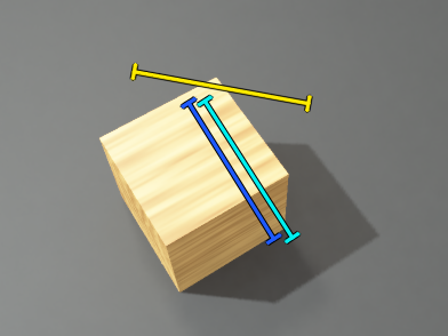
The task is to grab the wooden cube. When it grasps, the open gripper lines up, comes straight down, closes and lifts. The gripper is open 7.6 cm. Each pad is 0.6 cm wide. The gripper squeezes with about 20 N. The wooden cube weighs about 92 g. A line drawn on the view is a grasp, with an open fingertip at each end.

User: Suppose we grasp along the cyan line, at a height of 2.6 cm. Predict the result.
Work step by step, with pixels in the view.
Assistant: Open fingertips: (204, 100) and (292, 237)
Way in: clear.
The fingers overlap it by 2.8 cm from their tips.
Width at the pads: 5.3 cm
Once gripped, the pads press on it head-on.
Weight: about 92 g
Center of mass: (197, 186), 2.3 cm horizontally from the middle of where it's gripped
The pads can hold that.
Answer: It's held firmly, and lifts cleanly.
